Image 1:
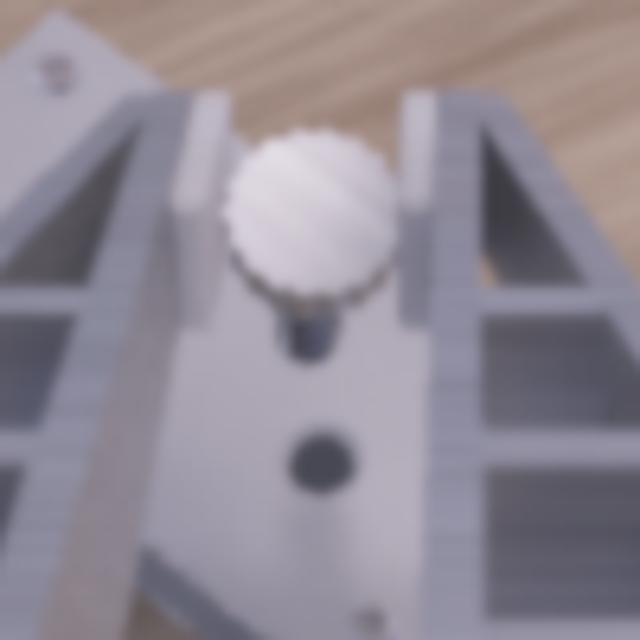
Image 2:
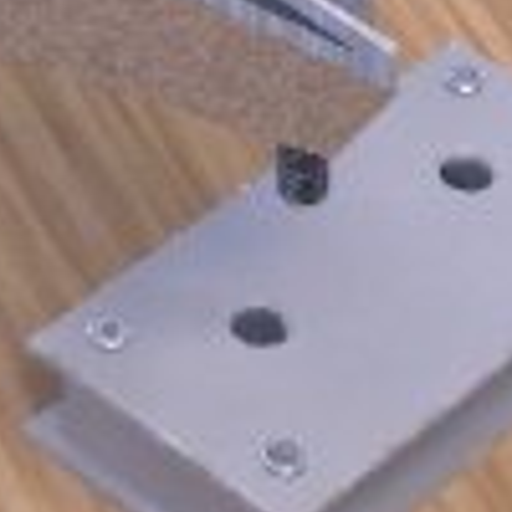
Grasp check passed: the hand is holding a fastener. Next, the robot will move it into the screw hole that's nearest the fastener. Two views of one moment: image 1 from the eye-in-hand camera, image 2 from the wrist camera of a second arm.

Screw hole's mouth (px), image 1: (320, 460)
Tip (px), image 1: (307, 336)
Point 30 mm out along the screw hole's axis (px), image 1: (311, 279)
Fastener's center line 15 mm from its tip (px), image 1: (313, 255)
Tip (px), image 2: (303, 190)
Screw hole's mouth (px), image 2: (259, 321)
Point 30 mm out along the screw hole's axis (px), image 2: (293, 85)
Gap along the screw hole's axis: 16.9 mm
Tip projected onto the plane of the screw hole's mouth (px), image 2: (284, 319)
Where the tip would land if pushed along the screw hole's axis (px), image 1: (313, 433)

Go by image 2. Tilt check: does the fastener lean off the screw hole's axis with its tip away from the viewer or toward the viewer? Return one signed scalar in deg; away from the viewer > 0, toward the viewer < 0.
4

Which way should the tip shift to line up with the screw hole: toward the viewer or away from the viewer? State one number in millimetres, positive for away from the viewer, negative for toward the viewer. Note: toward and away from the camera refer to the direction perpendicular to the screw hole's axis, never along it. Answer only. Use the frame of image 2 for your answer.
-0.8

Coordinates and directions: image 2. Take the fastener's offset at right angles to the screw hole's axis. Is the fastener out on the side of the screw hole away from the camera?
Yes

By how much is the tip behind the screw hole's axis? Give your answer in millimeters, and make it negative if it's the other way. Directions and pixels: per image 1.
2.4

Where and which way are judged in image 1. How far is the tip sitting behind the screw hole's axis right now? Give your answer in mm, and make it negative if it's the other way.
2.4

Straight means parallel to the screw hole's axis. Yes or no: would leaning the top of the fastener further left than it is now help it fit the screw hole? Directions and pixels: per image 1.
yes

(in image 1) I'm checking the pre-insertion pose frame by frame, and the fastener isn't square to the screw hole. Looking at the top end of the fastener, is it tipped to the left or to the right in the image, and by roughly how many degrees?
To the right, about 3°
